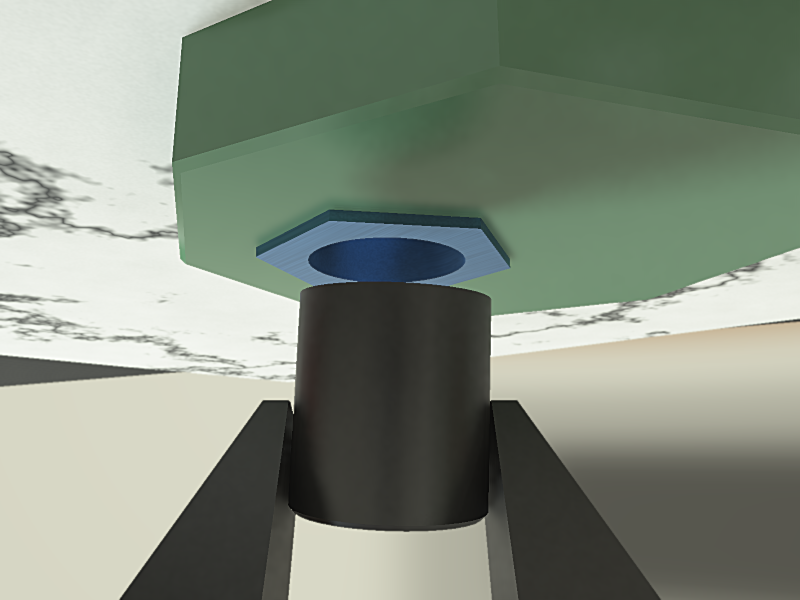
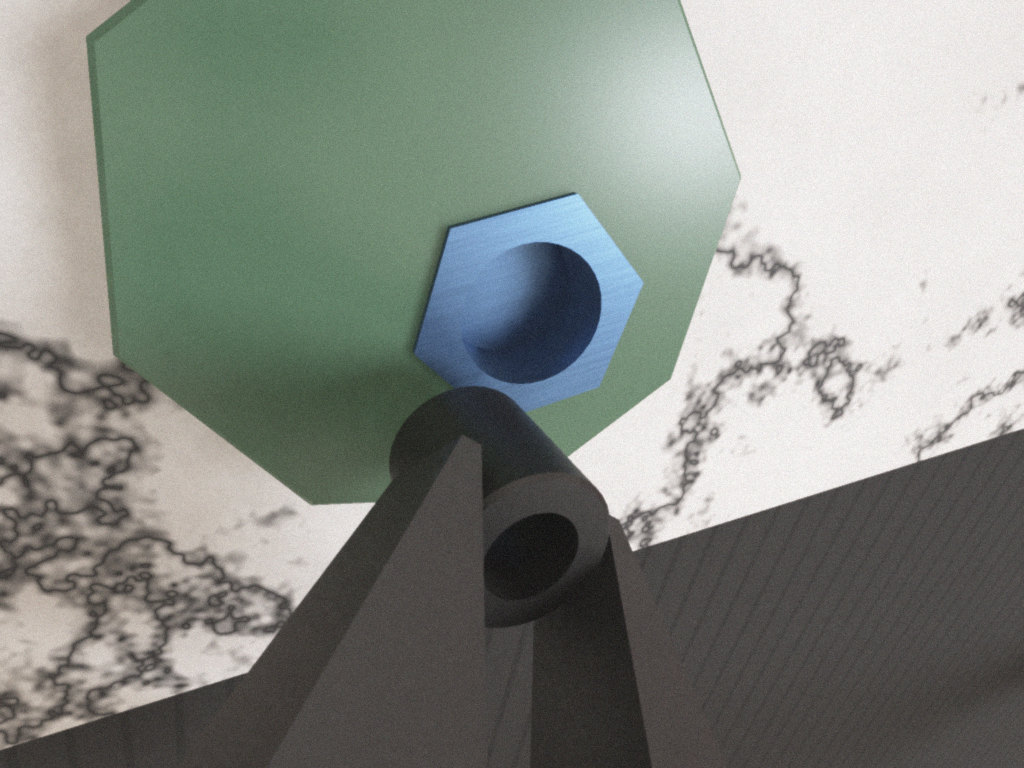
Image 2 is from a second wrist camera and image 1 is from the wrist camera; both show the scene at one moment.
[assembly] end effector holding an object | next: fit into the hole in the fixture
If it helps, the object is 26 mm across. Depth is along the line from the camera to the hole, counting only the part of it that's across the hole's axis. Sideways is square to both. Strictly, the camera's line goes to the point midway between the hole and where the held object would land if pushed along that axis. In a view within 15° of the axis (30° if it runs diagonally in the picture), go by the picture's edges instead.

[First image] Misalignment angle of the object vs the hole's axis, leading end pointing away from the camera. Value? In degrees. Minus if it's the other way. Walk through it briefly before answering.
If it were straight, the object would be seen about 76° from end-on
It's seen about 81° from end-on
Its rear end leans 81 - 76 = 5° away from the camera, so its leading end points toward the camera
=> -5
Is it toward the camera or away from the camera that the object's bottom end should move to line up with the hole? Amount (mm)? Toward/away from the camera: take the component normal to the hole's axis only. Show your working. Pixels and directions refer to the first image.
The first image: leading end at [395, 298], hole at [386, 262]
The second image: leading end at [462, 453], hole at [533, 316]
Let g be the gap along the axis, d the offset away from the first image's camera, and s the offset to the right in the first image
s ≈ 1.4 mm
In the first image it looks 4.9 mm out along the axis: 0.96 g + 0.29 d = 4.9
In the second image it looks -25.6 mm across the axis (right is positive): 0.99 d - 0.14 s = -25.6
Solving: g = 12.9 mm, d = -25.7 mm
=> 25.7 mm away
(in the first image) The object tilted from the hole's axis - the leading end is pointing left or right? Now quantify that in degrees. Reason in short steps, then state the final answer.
Leading end at [395, 298]
20 mm back along its center line: [390, 446]
If it were straight, that would be at [395, 447]
The difference has a component of 5.6 px left
At about 7.6 px/mm, that's 5.6 / 7.6 = 0.7 mm
Its rear end leans asin(0.7 / 20) = 2° that way, so its leading end points right
=> 2° right
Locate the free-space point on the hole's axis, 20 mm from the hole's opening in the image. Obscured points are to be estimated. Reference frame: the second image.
[577, 362]
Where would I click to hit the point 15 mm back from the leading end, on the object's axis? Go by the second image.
[494, 501]
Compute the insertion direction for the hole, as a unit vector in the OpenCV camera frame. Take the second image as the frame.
[-0.32, -0.46, 0.83]
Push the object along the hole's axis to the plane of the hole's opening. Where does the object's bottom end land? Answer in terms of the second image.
[445, 417]
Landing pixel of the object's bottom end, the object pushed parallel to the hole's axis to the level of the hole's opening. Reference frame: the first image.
[395, 210]
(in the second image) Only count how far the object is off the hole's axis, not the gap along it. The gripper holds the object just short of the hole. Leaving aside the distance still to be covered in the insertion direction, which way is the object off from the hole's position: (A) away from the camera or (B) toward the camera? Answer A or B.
A
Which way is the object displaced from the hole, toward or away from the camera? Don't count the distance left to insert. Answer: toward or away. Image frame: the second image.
away
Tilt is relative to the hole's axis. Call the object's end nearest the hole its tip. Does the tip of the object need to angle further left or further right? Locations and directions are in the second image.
Further right
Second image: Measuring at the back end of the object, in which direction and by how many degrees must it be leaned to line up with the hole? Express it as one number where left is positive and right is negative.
+5°
